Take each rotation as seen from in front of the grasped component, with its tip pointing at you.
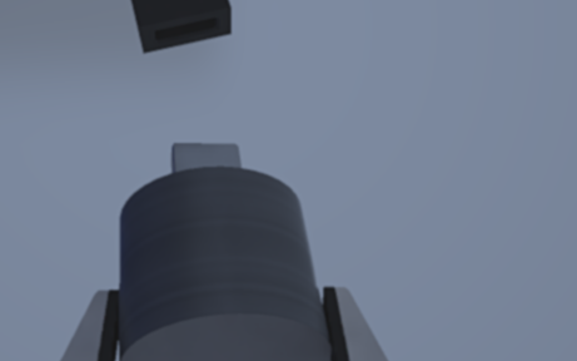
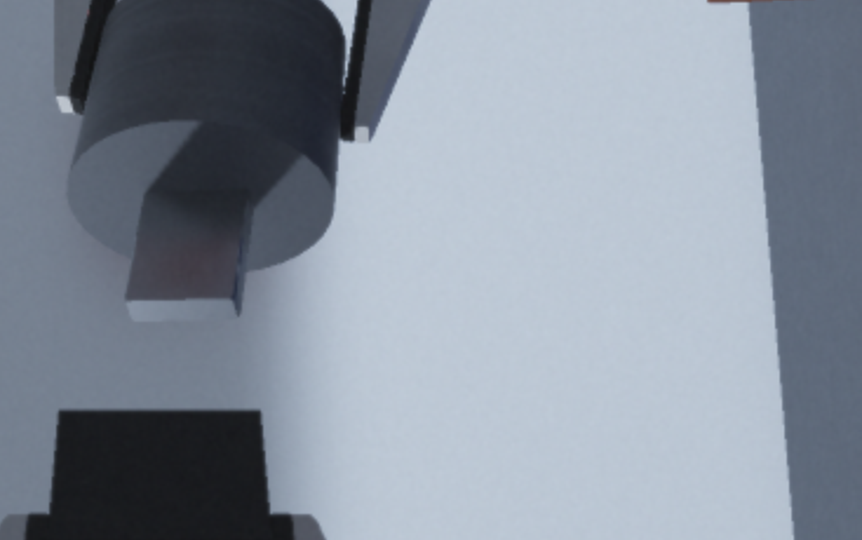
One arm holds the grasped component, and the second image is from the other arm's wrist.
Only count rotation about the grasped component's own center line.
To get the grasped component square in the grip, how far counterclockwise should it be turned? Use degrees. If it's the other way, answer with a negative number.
-7.7
